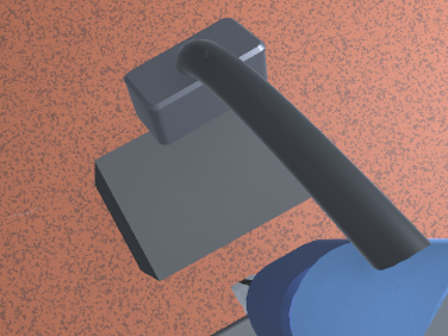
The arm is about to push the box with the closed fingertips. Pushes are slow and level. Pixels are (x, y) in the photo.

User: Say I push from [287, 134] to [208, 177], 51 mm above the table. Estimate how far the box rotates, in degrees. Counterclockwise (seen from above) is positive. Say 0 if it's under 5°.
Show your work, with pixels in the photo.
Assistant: In the photo, it goes mostly left.
The center of mass is at [186, 189].
The push's line passes through the center of mass.
Pushing left, through the center of mass, slides it with almost no turn.
Answer: 0
